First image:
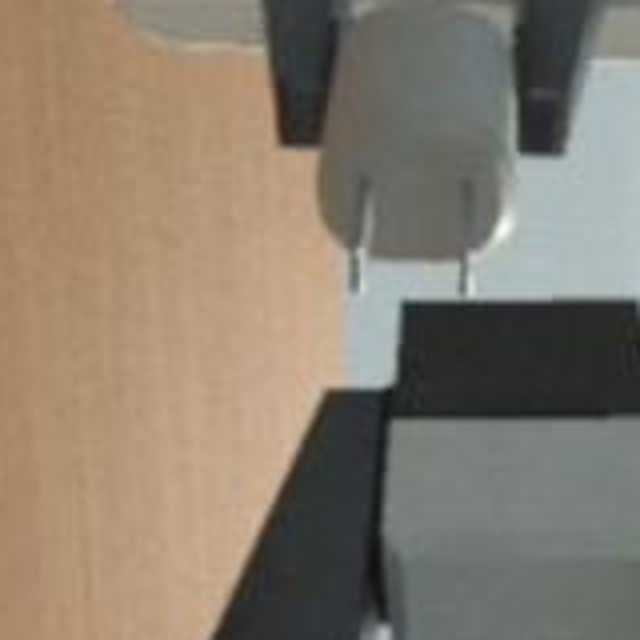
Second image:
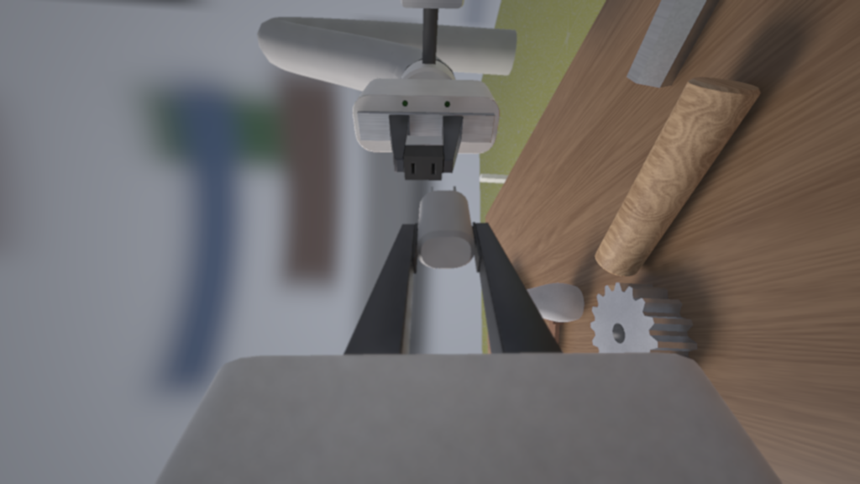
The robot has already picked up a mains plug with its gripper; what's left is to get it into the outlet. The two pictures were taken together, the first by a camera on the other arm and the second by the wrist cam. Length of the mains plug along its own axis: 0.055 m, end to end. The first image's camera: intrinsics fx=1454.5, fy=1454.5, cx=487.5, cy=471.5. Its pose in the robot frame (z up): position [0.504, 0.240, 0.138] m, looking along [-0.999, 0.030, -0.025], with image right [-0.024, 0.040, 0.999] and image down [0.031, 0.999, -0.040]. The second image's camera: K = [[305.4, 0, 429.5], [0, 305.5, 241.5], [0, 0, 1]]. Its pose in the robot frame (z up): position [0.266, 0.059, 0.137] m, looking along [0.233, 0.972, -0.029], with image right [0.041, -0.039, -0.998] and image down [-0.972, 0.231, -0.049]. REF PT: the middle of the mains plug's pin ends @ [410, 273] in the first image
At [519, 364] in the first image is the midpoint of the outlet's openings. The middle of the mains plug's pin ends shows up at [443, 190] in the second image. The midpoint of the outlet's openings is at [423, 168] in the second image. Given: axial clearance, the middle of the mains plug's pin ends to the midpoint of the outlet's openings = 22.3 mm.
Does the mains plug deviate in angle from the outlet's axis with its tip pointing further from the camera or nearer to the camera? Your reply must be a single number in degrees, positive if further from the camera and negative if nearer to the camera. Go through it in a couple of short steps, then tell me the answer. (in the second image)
If it were straight, the mains plug would be seen about 30° from end-on
It's seen about 29° from end-on
Its tail end leans 30 - 29 = 1° nearer to the camera, so its tip points further from the camera
So: 1
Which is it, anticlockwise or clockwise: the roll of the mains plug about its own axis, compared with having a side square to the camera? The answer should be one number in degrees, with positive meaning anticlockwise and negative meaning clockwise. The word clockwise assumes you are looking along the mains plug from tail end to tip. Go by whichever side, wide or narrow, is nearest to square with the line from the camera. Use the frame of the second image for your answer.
-2
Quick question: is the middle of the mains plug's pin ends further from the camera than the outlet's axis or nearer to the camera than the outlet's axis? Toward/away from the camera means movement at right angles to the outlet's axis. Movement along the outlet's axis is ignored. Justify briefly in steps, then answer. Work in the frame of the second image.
The second image: tip at [443, 190], outlet at [423, 168]
The first image: tip at [410, 273], outlet at [519, 364]
Let g be the gap along the axis, d the offset away from the second image's camera, and s the offset to the right in the second image
s ≈ 12.1 mm
In the second image it looks 11.4 mm out along the axis: 0.43 g + 0.9 d - 0.06 s = 11.4
In the first image it looks 11.1 mm out along the axis: 0.57 g - 0.82 d + 0.04 s = 11.1
Solving: g = 22.5 mm, d = 2.7 mm
So: Further
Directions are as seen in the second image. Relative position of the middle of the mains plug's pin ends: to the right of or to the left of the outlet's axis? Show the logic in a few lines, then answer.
Tip at [443, 190], outlet at [423, 168]
Gap along the axis ≈ 22.3 mm
Pushed straight in, it lands at [442, 173]
Its miss has a component of 19.3 px to the right
Scale that way ≈ 1.6 px/mm
Offset = 19.3 / 1.6 = 12.1 mm
So: Right
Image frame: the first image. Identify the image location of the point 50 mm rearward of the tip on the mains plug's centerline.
[424, 86]
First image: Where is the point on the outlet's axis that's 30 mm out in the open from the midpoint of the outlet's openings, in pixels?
[514, 219]
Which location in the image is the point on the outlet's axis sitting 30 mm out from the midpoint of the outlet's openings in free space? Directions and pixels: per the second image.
[421, 193]
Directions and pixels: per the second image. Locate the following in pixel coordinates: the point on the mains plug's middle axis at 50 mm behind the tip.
[445, 246]
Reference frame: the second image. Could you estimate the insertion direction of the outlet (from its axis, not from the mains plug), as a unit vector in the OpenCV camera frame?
[0.01, -0.63, 0.78]
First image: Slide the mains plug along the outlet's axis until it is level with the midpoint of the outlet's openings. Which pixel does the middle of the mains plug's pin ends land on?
[403, 386]
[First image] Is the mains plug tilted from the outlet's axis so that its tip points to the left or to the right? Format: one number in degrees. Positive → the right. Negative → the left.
0
